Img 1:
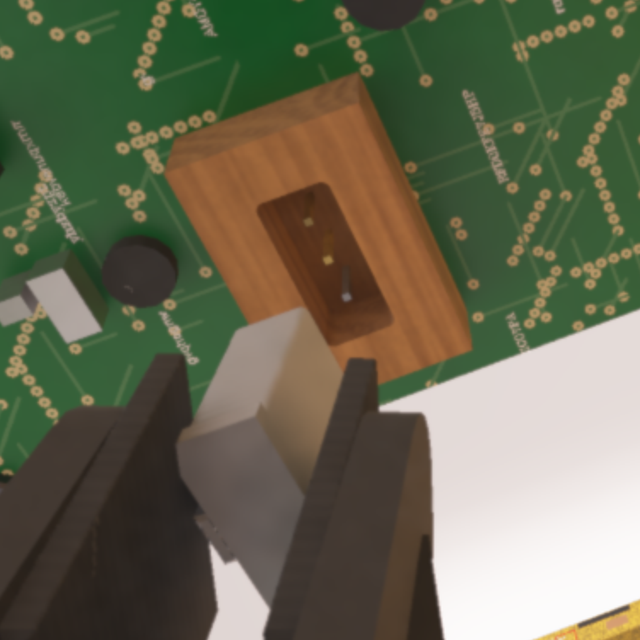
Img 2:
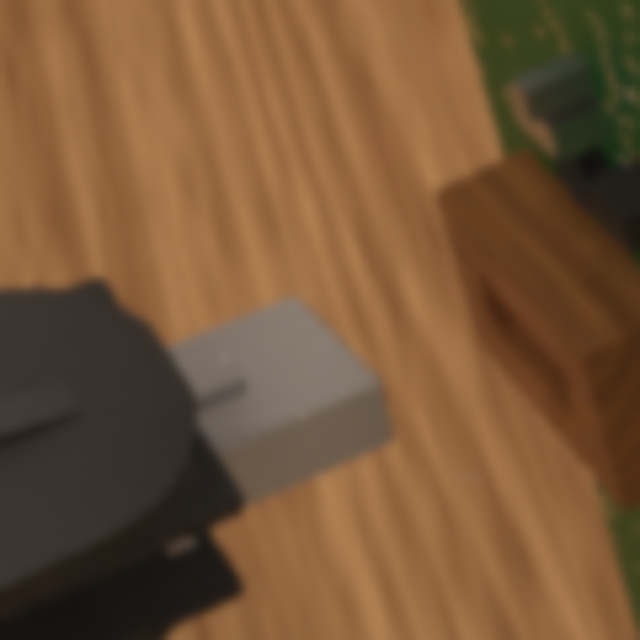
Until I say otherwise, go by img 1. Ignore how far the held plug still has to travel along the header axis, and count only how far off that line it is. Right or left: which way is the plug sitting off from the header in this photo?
left

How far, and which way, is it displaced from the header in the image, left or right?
1 mm left

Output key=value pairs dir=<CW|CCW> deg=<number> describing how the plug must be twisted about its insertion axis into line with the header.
dir=CW deg=2

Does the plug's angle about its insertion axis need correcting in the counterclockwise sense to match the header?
No.

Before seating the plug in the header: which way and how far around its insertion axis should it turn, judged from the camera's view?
clockwise 2°

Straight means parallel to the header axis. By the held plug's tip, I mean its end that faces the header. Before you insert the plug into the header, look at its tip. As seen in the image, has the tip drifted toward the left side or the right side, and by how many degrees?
The right side, 8 degrees

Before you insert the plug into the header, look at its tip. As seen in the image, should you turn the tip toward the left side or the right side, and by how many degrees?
The left side, 8 degrees

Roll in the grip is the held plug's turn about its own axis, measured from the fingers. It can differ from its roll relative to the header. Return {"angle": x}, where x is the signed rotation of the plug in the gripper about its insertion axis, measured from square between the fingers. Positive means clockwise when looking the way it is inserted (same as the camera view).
{"angle": -23}

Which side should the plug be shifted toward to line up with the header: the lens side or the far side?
the lens side

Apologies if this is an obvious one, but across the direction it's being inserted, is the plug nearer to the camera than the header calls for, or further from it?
further
